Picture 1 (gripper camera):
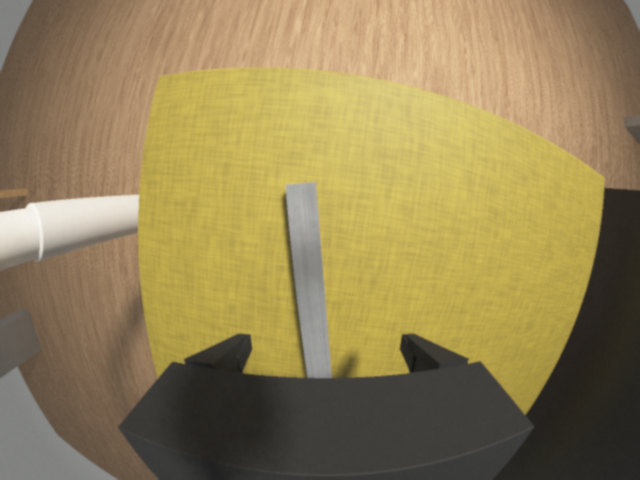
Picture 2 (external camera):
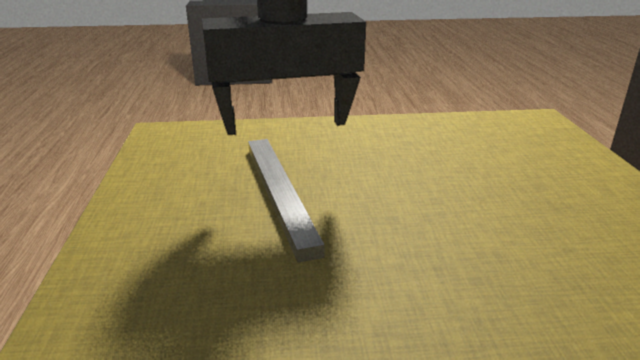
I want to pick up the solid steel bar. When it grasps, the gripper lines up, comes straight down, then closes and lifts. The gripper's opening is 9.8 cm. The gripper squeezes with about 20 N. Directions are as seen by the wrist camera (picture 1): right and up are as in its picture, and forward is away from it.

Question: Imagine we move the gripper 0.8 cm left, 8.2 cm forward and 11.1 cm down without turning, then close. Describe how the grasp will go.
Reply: It swings in the fingers, since they grip too far from its center of mass.

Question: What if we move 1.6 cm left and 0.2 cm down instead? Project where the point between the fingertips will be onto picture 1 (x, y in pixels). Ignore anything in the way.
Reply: (300, 347)

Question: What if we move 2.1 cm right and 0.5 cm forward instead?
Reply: (358, 341)

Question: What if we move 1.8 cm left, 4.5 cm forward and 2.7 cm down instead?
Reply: (303, 351)

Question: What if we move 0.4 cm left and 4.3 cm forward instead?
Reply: (319, 323)

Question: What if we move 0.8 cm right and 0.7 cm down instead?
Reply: (338, 353)

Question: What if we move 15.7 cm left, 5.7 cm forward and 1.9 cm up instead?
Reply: (162, 288)

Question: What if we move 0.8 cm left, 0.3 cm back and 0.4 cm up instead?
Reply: (314, 341)

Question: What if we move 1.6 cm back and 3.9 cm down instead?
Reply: (326, 407)
